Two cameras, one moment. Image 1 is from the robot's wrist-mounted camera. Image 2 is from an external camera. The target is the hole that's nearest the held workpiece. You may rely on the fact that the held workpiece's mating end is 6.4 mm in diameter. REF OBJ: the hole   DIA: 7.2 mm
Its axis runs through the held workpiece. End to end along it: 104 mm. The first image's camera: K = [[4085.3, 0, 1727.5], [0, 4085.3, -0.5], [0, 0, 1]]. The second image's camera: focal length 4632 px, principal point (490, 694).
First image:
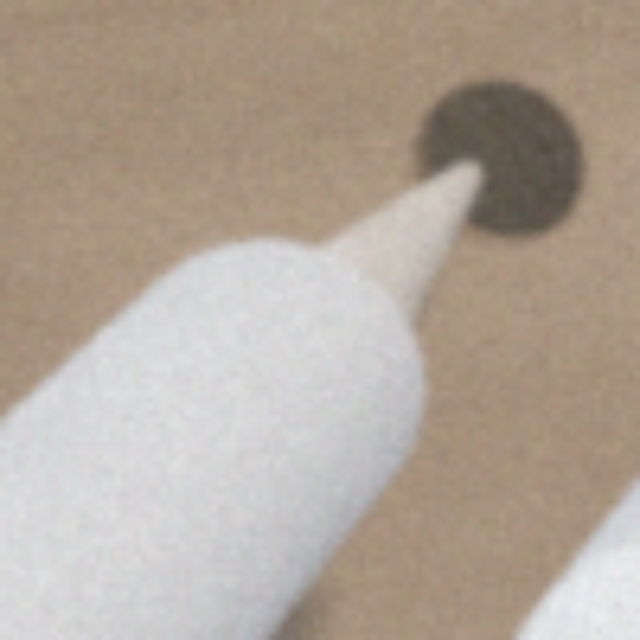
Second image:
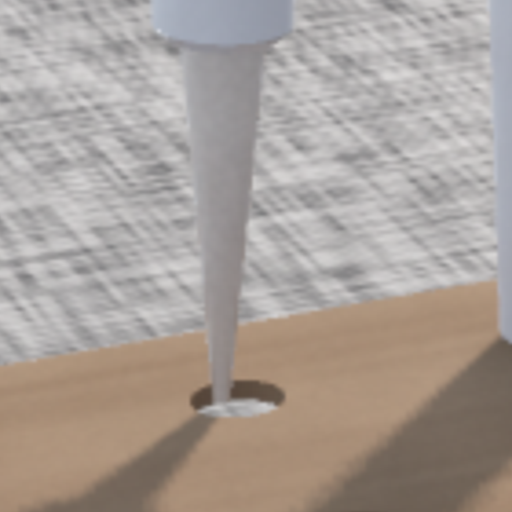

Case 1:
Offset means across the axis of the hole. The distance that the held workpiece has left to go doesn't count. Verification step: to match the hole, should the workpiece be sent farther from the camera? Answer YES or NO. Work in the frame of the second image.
YES

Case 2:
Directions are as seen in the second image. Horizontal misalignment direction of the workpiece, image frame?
left

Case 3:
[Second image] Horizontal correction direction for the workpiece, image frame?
right

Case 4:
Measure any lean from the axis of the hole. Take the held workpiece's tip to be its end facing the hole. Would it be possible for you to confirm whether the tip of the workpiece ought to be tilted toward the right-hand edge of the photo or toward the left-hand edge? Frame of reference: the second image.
It ought to be tilted toward the right-hand edge.

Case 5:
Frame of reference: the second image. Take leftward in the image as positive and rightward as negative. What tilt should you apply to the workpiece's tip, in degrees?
-3°
